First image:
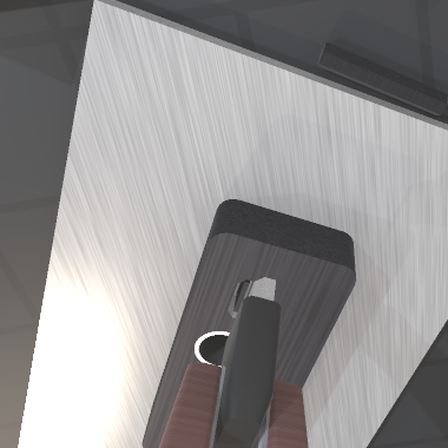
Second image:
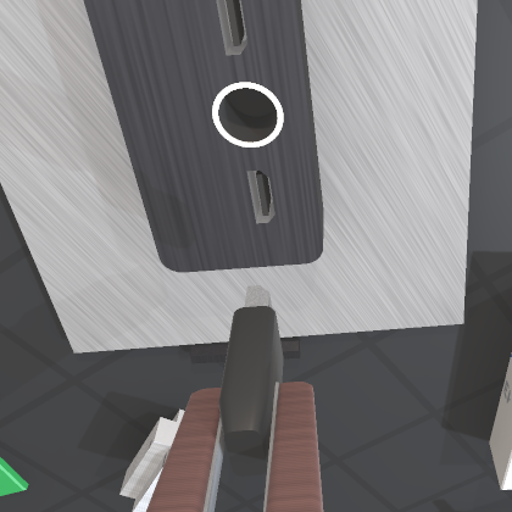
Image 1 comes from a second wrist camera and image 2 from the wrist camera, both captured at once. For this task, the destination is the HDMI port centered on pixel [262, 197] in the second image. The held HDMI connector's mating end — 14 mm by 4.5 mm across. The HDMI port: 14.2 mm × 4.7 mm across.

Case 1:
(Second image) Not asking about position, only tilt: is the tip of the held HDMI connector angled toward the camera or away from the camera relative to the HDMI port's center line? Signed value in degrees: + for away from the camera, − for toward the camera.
1
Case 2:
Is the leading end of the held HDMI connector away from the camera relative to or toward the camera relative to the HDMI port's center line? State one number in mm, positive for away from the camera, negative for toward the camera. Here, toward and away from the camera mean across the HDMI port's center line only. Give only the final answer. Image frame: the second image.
17
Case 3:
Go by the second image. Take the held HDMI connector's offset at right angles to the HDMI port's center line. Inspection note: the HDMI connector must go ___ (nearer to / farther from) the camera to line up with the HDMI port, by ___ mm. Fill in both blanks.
Nearer to, 17 mm
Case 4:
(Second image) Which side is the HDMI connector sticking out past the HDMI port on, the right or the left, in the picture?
right
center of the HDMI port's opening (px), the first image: (241, 299)
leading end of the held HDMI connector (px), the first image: (257, 298)
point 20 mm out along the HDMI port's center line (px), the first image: (232, 352)
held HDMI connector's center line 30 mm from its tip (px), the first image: (242, 400)
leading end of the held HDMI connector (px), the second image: (262, 309)
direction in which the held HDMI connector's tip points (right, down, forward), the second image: [-0.09, -0.56, 0.82]
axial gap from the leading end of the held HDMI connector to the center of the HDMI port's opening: 19 mm
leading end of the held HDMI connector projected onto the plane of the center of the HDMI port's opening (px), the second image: (269, 258)
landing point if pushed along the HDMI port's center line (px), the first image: (263, 250)
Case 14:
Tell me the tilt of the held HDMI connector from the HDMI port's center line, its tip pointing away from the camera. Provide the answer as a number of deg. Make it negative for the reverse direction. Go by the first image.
0
